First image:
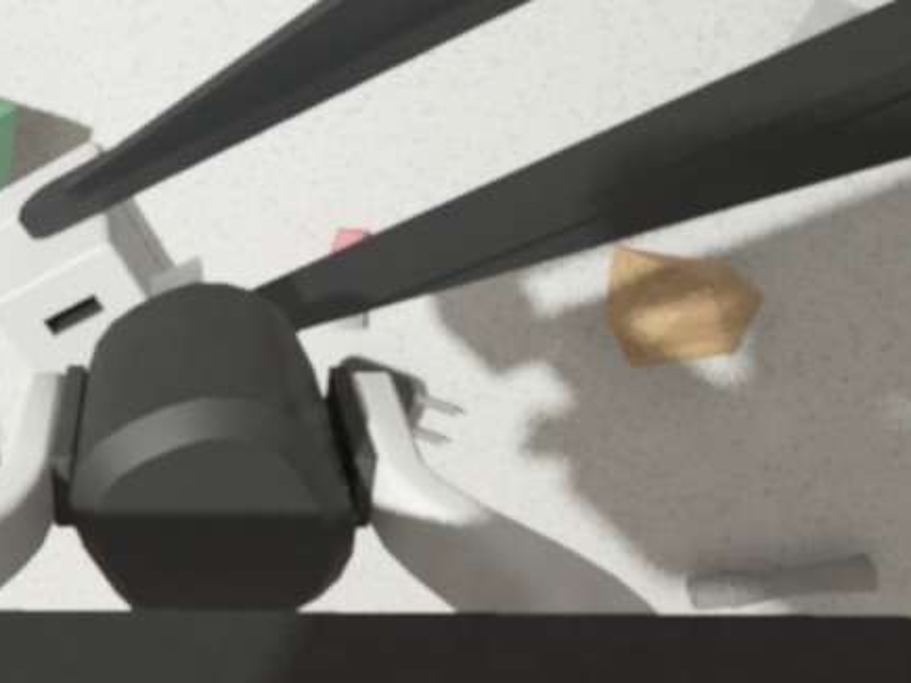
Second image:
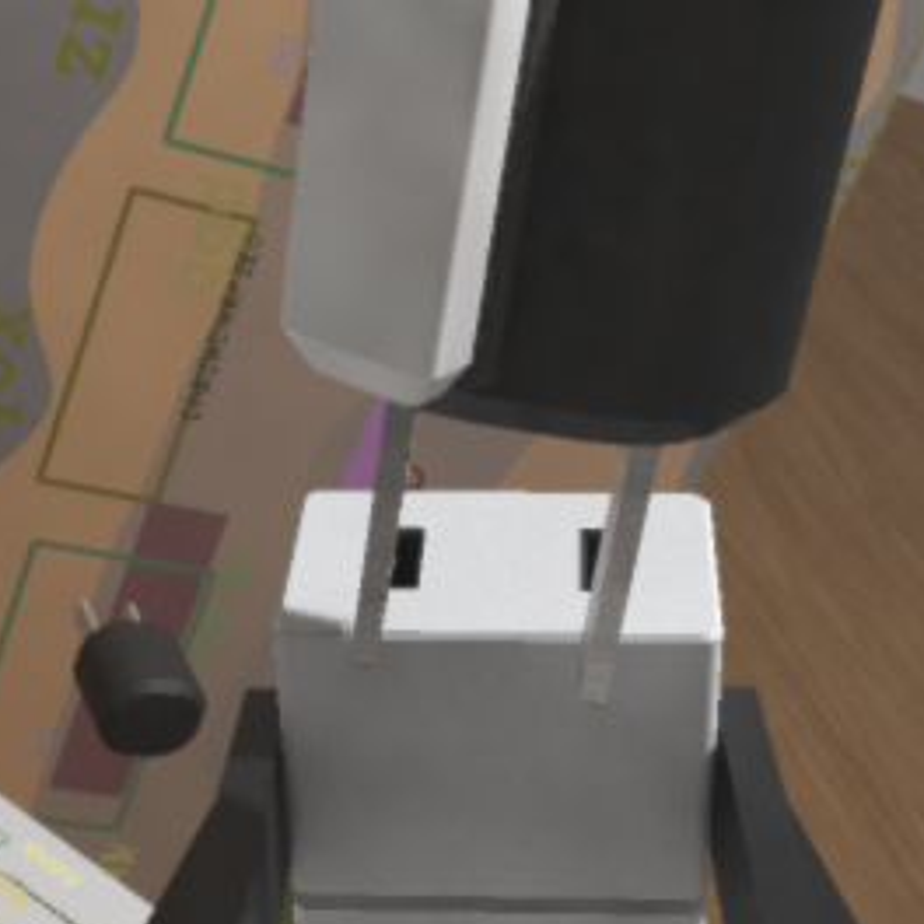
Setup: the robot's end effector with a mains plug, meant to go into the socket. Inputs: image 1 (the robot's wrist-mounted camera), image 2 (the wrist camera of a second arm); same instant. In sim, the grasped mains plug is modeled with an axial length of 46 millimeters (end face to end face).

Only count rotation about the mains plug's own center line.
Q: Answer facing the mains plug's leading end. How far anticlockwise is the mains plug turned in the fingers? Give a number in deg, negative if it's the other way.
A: -28
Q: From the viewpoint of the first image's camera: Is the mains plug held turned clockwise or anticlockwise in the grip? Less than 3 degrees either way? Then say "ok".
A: anticlockwise
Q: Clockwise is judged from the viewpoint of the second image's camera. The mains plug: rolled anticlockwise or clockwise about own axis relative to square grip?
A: anticlockwise
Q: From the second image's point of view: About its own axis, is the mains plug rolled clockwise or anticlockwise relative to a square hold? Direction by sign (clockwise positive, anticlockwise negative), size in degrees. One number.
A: -28
